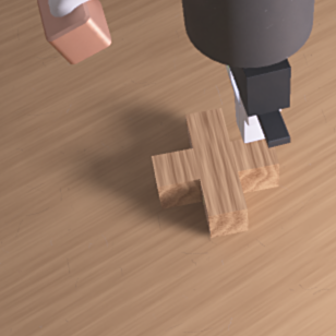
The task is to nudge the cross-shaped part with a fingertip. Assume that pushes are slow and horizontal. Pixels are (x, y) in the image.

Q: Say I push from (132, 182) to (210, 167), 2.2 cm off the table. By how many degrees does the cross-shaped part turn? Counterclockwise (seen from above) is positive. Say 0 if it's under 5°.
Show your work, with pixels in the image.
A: In the image, it goes mostly right.
The center of mass is at (216, 171). Projected to the push's height, it's at (215, 166).
The push's line passes through the center of mass.
Pushing right, through the center of mass, slides it with almost no turn.
Answer: 0
